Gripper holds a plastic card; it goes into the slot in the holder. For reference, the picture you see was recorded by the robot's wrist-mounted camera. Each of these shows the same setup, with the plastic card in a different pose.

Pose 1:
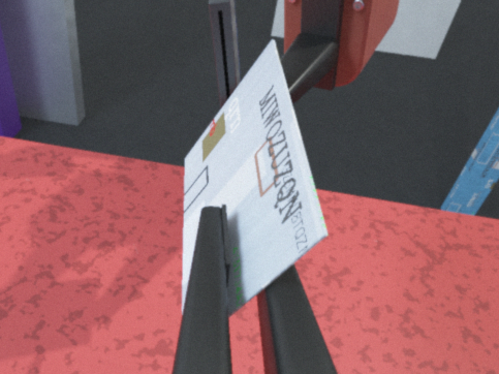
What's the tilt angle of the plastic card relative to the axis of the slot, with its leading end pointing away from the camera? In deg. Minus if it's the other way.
4

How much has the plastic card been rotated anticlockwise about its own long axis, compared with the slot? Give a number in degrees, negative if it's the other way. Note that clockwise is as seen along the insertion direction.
-40

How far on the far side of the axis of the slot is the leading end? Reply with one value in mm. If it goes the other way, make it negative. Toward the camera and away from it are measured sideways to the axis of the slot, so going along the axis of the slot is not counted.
4.6

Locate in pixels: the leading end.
[225, 105]

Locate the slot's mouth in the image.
[227, 89]

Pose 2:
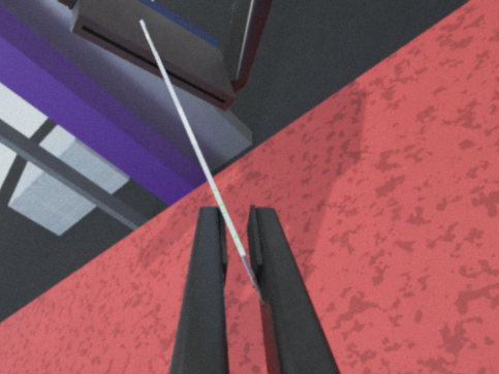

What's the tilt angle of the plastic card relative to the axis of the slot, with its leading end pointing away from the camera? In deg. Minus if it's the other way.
-5

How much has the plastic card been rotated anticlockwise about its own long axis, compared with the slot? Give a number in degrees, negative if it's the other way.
-39

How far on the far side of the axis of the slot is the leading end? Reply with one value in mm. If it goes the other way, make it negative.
6.8

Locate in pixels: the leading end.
[171, 90]

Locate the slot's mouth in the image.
[159, 67]

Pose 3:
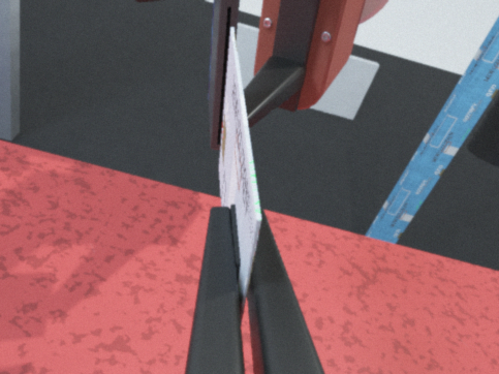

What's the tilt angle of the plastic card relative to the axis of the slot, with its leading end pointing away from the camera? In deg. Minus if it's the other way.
0

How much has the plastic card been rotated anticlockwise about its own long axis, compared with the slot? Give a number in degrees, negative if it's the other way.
0

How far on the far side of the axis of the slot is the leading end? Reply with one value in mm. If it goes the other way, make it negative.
0.0

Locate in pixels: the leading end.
[225, 105]

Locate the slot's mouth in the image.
[223, 83]

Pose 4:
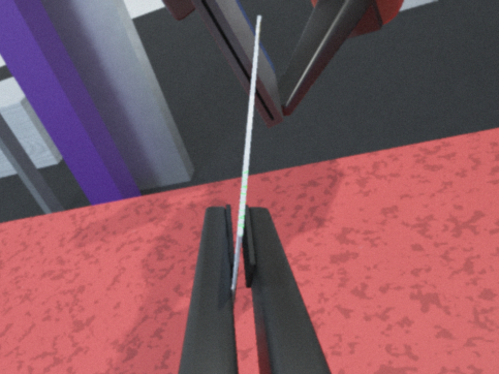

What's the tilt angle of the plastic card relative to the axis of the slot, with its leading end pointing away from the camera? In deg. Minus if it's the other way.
-2

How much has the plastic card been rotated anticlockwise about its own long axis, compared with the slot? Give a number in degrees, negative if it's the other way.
-32

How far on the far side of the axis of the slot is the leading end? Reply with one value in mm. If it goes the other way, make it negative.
7.8

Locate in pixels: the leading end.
[251, 95]

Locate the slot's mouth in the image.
[239, 62]

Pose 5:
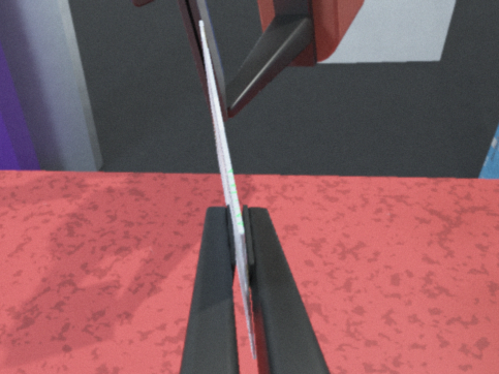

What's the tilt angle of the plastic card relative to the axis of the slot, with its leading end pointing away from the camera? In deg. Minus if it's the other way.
-3

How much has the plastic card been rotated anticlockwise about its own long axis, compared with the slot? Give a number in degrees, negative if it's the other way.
-7

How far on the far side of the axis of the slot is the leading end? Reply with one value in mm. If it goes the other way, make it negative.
4.2

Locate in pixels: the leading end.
[211, 98]

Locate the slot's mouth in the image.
[202, 56]

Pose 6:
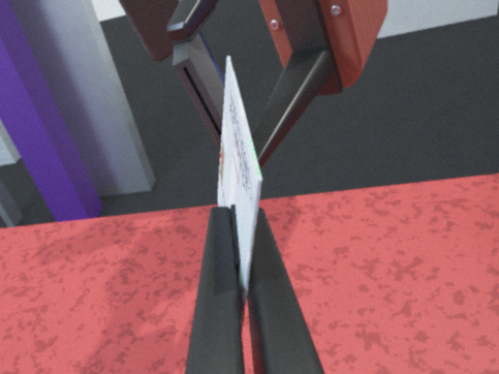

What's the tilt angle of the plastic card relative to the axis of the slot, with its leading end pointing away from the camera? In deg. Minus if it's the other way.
11

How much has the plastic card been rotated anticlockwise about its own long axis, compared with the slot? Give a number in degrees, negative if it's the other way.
-28

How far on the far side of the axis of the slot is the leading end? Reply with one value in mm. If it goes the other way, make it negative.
-2.4

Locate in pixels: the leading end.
[223, 133]

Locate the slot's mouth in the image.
[217, 128]

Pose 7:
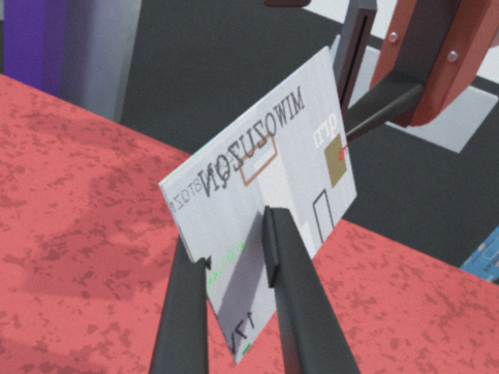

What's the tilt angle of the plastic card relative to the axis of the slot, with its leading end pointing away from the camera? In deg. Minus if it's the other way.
6

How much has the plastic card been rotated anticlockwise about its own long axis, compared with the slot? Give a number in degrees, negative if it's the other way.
26

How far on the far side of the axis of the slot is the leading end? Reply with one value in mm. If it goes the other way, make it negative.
-3.3

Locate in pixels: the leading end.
[342, 126]

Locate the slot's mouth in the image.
[345, 88]
